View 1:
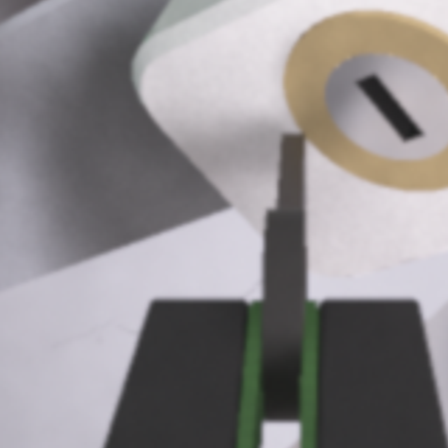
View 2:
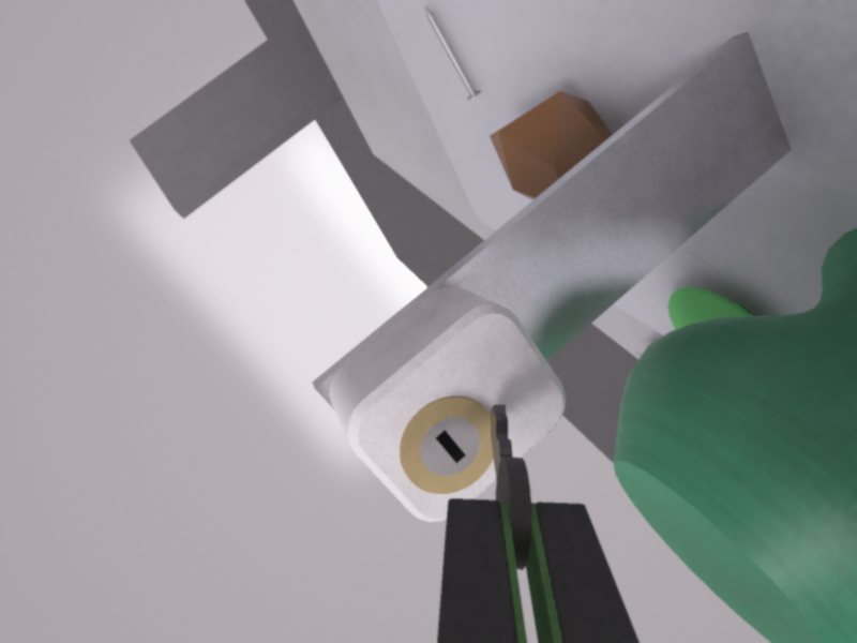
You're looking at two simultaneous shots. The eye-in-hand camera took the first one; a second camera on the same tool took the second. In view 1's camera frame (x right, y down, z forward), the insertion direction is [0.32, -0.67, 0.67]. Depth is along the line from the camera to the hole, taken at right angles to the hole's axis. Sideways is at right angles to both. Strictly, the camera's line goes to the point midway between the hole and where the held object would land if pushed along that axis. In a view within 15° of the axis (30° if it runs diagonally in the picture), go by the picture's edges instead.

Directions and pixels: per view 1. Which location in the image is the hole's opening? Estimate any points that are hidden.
[390, 108]
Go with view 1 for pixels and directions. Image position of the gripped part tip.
[294, 155]
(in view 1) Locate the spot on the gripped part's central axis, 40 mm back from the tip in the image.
[282, 374]
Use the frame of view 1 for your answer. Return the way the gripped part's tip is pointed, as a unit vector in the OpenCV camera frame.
[0.00, -0.49, 0.87]
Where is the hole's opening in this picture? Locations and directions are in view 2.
[450, 446]
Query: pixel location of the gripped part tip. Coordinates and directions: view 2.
[496, 411]
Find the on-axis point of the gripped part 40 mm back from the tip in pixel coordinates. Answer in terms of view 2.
[517, 552]
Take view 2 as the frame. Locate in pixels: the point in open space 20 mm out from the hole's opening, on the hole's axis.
[485, 488]
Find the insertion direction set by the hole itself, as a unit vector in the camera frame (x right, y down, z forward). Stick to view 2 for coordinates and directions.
[-0.32, -0.23, 0.92]
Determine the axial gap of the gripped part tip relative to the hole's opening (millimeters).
2 mm
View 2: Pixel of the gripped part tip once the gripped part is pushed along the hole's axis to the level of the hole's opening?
[493, 409]
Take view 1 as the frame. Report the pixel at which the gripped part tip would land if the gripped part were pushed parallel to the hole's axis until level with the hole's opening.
[300, 144]
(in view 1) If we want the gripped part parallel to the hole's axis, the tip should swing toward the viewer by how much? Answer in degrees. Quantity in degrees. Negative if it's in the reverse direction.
21
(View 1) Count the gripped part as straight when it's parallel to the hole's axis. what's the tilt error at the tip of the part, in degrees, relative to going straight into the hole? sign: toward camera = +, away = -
-21°
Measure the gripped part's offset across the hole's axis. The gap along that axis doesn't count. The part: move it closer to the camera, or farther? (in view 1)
Closer
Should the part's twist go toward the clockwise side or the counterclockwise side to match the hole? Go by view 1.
counterclockwise
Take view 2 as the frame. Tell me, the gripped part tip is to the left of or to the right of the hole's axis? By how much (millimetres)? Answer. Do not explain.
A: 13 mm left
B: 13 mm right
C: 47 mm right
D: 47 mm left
B
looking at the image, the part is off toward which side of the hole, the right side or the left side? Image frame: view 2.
the right side
